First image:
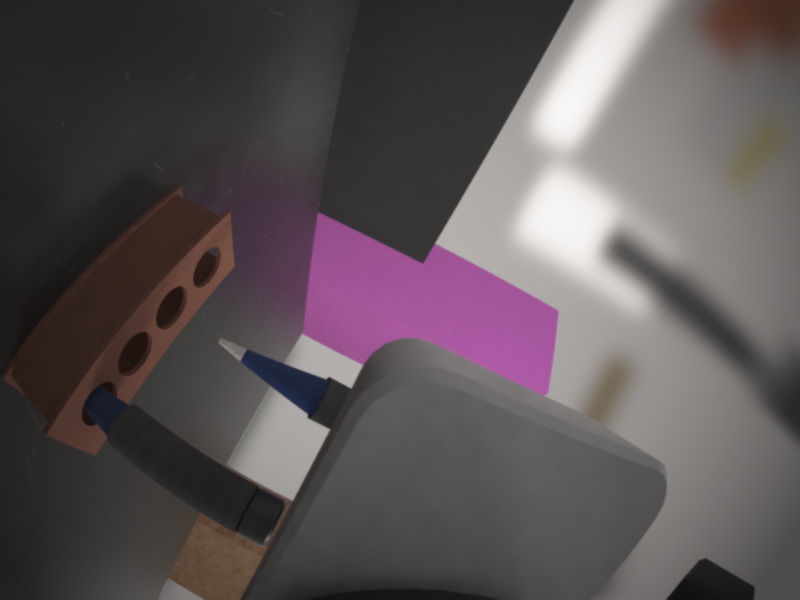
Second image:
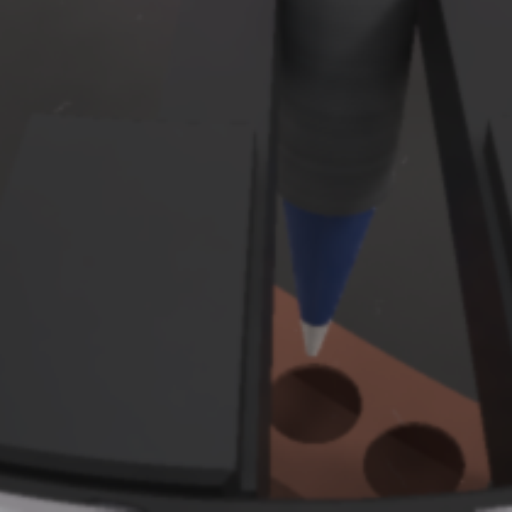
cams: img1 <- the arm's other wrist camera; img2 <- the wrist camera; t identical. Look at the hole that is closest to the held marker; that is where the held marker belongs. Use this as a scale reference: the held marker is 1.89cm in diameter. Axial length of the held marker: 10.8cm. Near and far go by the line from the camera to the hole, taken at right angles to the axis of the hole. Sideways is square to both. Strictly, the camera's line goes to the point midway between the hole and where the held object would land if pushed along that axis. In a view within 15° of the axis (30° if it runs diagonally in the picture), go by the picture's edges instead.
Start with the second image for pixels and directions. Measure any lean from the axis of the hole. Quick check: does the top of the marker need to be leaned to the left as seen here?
Yes.
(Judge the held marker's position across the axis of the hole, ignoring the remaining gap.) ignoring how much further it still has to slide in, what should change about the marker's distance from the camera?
make it farther
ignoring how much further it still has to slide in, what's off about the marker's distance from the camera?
it's too close
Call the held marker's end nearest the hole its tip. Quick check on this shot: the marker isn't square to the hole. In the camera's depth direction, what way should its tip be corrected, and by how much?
Away from the camera, 11°
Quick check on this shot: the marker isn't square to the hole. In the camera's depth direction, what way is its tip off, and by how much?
Toward the camera, 11°
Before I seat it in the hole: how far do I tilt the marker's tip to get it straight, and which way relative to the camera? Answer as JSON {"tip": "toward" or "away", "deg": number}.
{"tip": "away", "deg": 11}
